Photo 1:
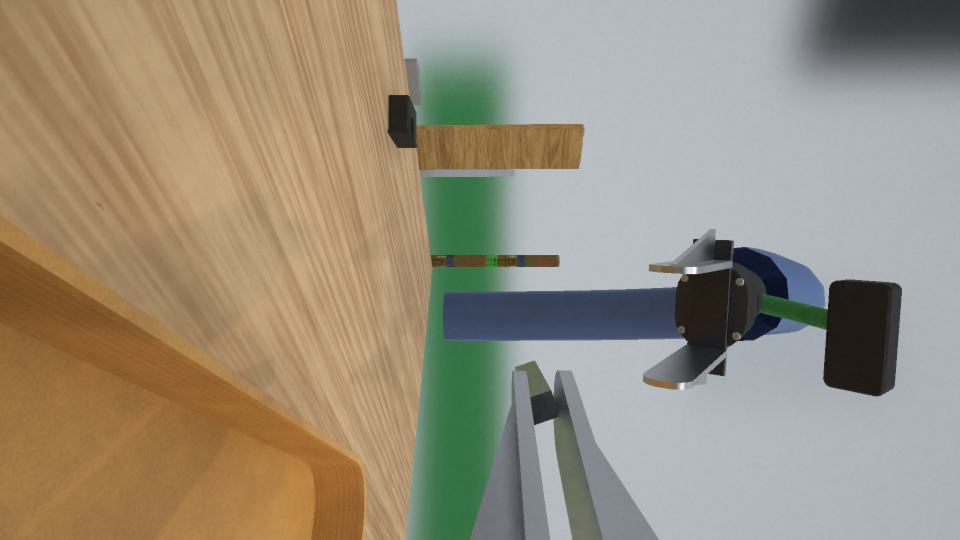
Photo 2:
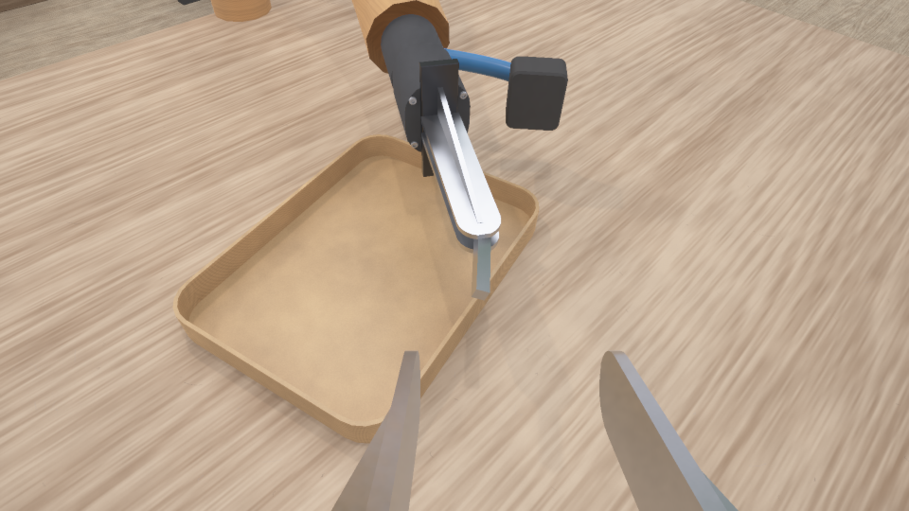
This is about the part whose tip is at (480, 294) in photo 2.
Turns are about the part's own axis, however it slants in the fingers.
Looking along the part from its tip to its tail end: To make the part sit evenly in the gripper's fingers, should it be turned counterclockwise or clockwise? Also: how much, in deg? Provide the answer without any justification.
Counterclockwise, 19 deg
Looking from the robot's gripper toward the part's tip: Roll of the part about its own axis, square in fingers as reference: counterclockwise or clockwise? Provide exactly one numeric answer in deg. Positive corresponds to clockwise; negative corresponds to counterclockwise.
-19
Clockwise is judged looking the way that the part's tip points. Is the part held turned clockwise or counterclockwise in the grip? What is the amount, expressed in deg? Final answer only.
Counterclockwise, 19 deg
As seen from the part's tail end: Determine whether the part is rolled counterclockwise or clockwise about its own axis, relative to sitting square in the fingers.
Counterclockwise
